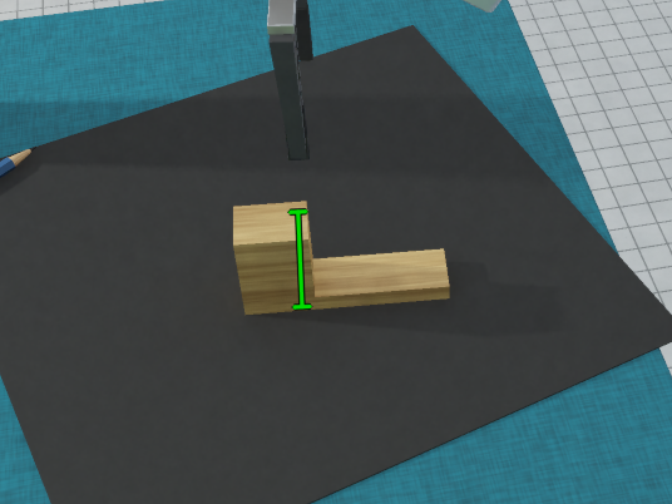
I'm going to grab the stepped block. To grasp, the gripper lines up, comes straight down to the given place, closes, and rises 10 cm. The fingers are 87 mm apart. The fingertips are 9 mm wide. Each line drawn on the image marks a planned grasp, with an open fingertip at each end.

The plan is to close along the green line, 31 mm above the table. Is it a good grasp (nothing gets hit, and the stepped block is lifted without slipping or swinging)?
Yes.
